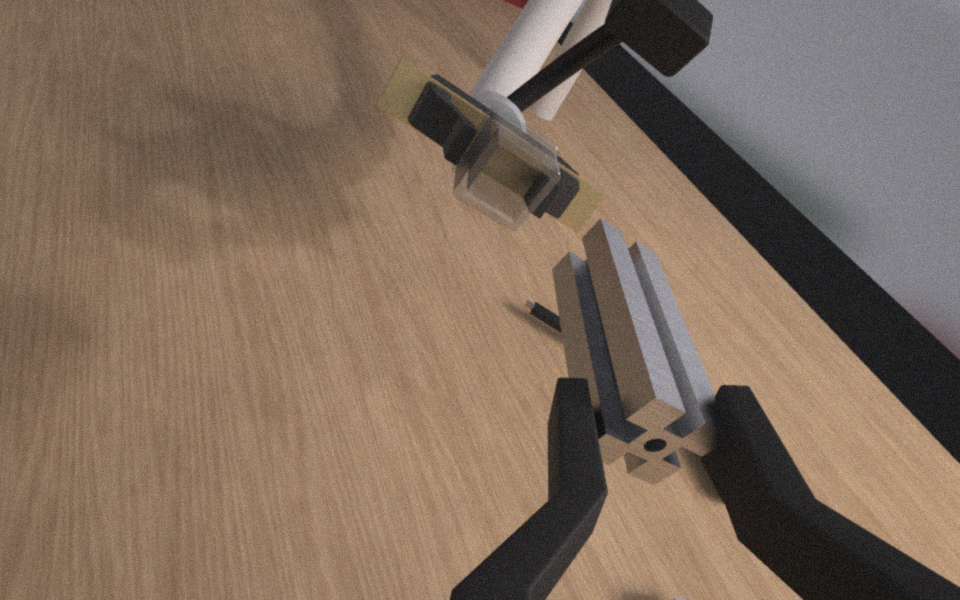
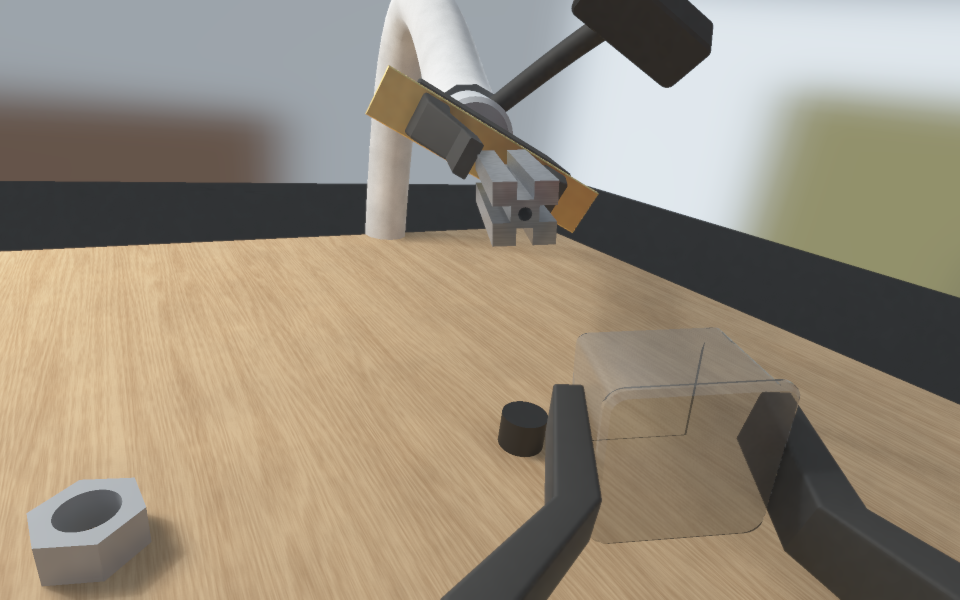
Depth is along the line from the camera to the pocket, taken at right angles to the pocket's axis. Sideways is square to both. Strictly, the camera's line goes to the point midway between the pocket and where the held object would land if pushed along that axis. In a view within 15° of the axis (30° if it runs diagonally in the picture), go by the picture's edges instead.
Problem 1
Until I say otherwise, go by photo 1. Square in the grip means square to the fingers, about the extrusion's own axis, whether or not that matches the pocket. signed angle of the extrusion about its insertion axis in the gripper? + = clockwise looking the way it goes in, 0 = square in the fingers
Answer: +31°

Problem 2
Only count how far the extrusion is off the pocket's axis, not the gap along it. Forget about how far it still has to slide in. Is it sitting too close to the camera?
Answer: Yes

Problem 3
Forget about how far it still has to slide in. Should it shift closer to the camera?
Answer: No

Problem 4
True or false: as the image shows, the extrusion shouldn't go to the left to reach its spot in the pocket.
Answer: False
